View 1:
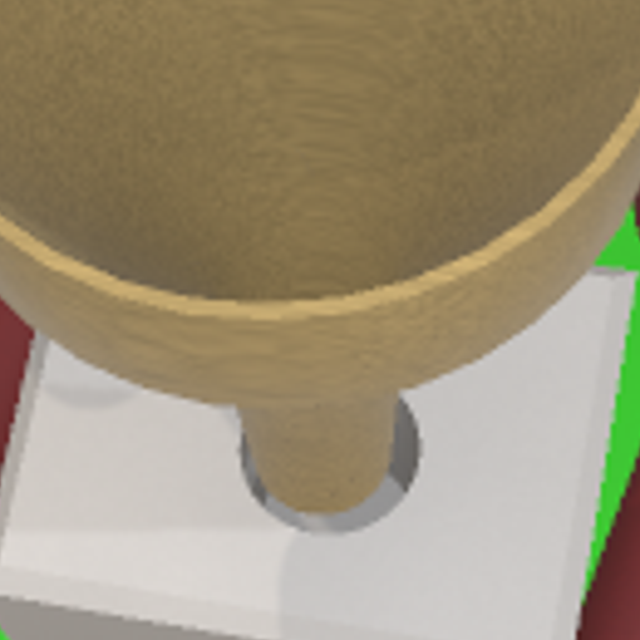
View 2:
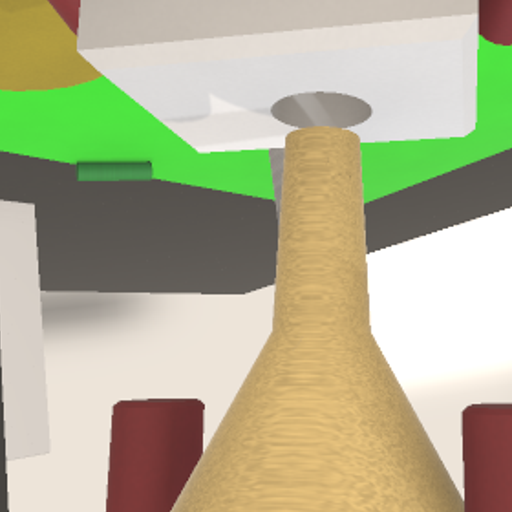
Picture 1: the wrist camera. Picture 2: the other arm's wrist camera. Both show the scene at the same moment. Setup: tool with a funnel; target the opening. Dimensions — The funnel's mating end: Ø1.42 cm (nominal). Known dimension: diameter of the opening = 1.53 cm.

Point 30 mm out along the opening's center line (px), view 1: (315, 275)
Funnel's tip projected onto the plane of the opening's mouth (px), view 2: (322, 116)
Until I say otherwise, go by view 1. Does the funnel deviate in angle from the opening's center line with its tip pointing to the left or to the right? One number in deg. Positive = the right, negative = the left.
0
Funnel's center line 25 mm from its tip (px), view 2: (321, 303)
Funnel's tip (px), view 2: (322, 139)
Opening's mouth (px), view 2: (321, 112)
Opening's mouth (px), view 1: (329, 448)
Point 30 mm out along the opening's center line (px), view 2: (320, 311)
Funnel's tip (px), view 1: (322, 449)
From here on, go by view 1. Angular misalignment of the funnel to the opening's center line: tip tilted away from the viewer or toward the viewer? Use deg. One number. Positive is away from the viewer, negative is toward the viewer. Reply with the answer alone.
0
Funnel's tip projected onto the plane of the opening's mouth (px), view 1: (323, 467)
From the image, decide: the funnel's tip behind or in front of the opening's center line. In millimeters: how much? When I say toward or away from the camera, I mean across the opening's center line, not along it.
In front, 1.6 mm
